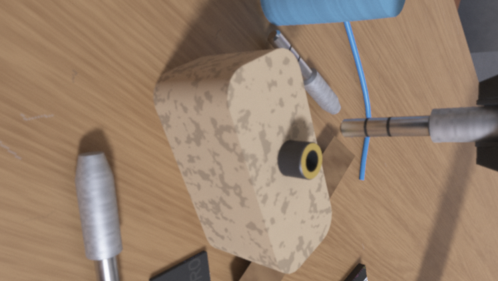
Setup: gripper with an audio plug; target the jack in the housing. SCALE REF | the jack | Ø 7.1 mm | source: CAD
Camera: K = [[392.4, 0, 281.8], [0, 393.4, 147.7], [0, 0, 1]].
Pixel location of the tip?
(342, 128)
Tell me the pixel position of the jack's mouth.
(311, 161)
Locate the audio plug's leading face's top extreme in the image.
(342, 121)
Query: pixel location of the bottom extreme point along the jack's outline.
(310, 172)
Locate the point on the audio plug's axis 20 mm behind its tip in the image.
(400, 126)
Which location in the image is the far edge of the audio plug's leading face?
(345, 128)
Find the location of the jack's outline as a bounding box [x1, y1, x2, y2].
[305, 149, 318, 172]
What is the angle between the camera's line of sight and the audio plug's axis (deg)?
63
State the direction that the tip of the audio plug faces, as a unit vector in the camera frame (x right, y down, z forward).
[-0.82, 0.00, 0.58]
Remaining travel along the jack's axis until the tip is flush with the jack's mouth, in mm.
1.5 mm
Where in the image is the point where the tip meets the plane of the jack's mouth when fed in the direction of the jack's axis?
(339, 127)
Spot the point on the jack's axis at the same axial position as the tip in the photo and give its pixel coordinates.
(315, 161)
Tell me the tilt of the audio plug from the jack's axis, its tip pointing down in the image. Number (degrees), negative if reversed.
5
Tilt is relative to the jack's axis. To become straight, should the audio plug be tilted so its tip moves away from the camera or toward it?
It should be tilted so its tip moves away from the camera.
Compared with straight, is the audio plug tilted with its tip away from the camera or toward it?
It's tilted with its tip toward the camera.
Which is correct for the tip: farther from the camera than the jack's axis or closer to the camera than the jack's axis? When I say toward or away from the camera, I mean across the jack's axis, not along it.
farther
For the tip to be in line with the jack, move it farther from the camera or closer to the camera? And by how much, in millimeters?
14.5 mm closer
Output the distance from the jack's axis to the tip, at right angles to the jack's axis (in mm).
18.6
